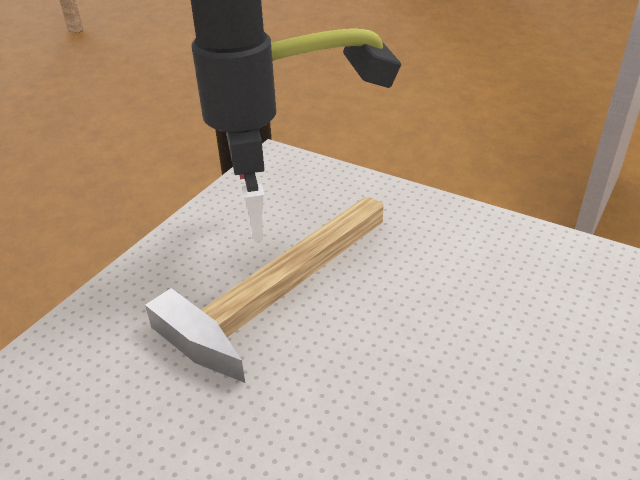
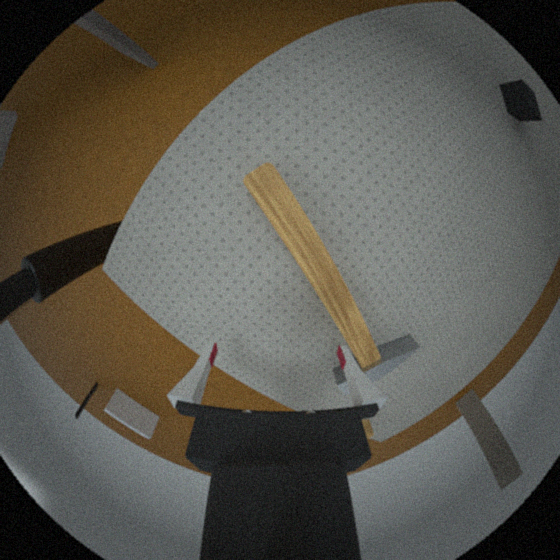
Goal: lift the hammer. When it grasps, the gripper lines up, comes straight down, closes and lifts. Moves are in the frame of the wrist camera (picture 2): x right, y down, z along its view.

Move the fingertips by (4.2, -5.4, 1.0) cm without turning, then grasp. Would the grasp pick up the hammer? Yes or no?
No
